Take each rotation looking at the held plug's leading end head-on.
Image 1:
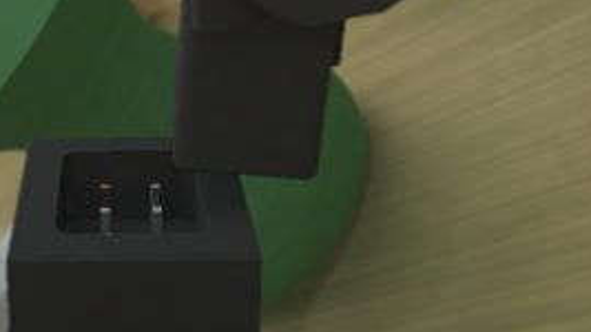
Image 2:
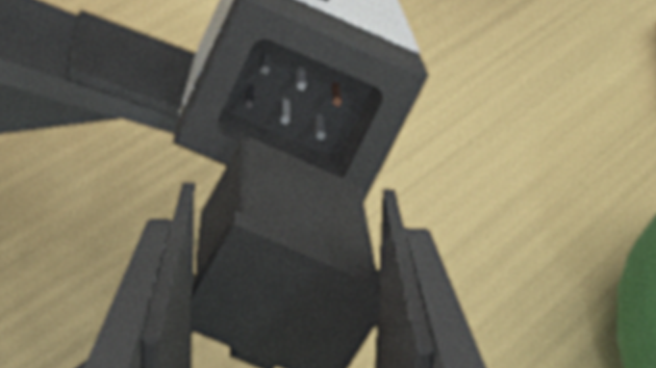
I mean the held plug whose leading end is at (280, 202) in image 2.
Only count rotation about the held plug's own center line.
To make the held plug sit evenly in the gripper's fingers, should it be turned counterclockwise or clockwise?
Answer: Clockwise
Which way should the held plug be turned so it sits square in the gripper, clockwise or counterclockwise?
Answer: Clockwise
